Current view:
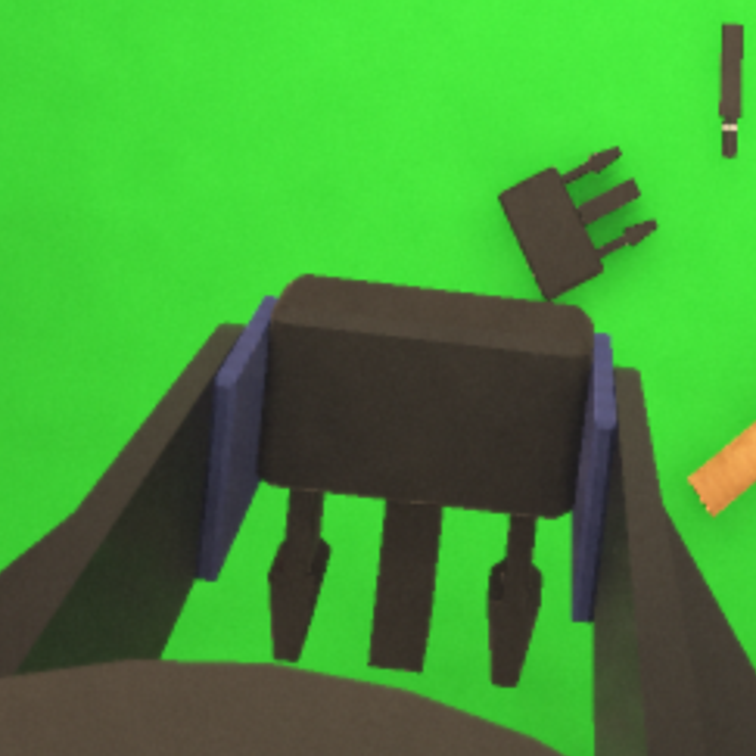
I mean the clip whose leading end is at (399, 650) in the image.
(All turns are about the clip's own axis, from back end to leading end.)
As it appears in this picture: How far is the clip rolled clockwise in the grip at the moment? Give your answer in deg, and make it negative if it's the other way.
1
